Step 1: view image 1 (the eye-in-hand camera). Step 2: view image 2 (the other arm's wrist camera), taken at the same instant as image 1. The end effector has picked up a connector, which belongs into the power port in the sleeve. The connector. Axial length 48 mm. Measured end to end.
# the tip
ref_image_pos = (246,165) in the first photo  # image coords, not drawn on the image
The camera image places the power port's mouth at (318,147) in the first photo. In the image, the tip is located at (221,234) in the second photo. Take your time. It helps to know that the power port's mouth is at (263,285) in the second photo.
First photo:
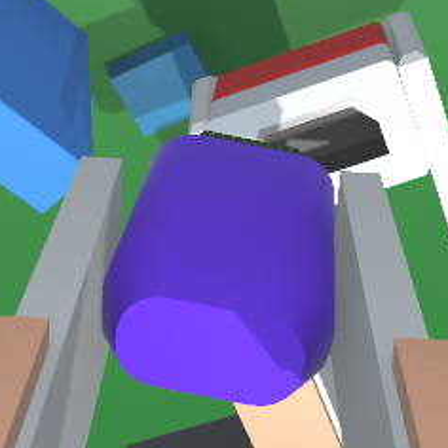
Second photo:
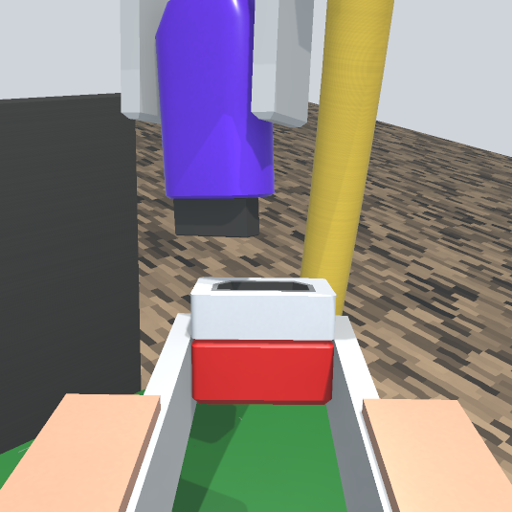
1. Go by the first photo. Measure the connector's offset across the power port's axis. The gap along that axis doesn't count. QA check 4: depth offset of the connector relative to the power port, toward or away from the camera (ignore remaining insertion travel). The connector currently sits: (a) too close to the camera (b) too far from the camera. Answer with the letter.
a
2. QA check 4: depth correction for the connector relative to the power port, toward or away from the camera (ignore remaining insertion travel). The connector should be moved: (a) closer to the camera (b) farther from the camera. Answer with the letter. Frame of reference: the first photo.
b
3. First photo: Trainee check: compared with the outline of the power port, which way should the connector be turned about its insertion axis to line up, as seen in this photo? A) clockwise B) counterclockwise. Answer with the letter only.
B
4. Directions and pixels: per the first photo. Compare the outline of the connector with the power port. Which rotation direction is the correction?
Counterclockwise
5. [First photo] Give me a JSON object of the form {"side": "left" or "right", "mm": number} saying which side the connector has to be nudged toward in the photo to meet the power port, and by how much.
{"side": "right", "mm": 10.4}
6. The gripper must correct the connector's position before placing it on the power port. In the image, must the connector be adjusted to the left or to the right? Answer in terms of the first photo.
To the right
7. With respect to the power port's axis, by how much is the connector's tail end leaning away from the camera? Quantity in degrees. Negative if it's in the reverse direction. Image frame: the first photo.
+1
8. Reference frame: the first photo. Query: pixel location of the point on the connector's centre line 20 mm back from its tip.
(233,229)
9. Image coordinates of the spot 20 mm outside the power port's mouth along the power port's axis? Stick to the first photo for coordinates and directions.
(322,202)
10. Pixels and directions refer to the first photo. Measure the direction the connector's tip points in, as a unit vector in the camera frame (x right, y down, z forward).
[0.08, -0.35, 0.93]
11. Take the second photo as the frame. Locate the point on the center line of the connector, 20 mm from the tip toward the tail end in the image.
(216,141)
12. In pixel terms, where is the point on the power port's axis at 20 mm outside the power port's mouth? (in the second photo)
(264,192)
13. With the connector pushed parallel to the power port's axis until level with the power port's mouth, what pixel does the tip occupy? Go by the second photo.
(221,281)
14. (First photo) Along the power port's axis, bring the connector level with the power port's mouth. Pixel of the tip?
(248,139)
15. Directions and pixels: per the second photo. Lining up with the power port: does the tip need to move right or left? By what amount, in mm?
9.2 mm right
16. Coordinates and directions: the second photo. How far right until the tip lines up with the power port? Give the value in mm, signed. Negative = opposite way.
+9.2
